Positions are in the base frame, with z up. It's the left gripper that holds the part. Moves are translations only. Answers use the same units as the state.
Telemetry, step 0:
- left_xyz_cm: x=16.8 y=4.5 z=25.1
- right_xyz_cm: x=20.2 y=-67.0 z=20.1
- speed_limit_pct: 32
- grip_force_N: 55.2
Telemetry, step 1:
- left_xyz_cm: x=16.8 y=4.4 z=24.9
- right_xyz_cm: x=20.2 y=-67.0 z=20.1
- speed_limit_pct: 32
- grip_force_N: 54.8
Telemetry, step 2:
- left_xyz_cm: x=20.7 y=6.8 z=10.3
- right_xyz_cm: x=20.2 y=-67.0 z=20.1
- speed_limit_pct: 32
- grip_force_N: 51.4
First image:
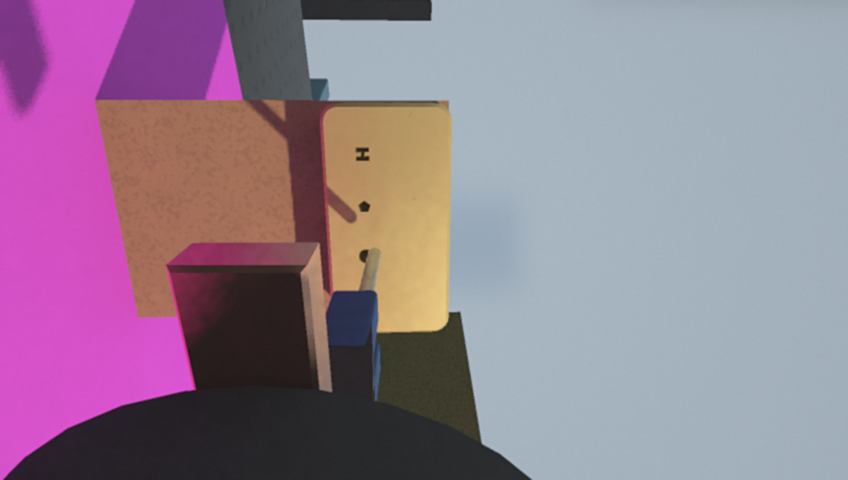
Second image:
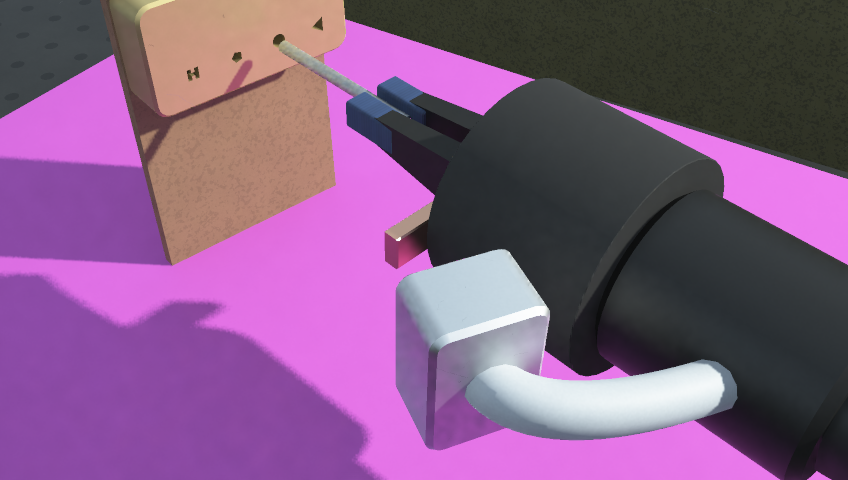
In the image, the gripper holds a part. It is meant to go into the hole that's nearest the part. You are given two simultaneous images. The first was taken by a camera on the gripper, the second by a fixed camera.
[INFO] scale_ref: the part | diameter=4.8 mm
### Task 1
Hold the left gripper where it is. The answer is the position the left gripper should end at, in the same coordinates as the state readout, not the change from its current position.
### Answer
x=20.7 y=6.8 z=10.3
